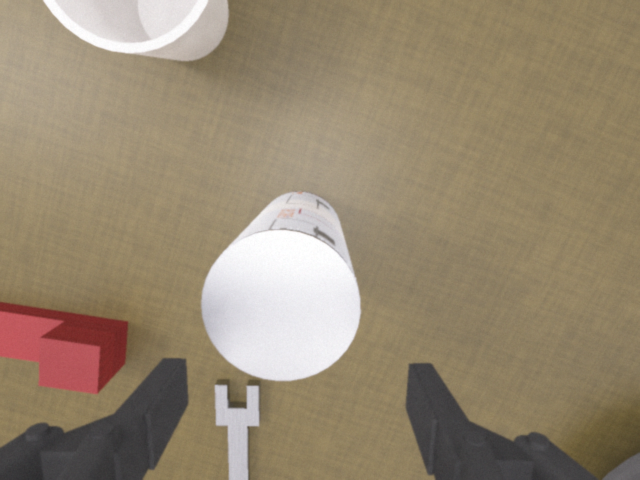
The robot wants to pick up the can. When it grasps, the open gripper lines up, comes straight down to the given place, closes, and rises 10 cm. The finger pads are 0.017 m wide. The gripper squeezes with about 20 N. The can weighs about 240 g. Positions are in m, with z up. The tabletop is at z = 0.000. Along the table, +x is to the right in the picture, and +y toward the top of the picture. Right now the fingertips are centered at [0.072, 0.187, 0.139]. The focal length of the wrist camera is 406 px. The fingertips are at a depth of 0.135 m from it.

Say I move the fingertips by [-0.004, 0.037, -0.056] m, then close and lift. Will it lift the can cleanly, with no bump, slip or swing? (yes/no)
yes

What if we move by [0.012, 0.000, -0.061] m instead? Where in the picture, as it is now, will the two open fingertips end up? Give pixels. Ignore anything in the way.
[252, 310] and [404, 314]

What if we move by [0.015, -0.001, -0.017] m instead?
[243, 357] and [438, 361]

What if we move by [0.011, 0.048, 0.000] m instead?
[213, 239] and [450, 244]

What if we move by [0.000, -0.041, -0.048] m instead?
[226, 403] and [381, 407]

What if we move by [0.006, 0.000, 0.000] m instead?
[206, 381] and [425, 385]
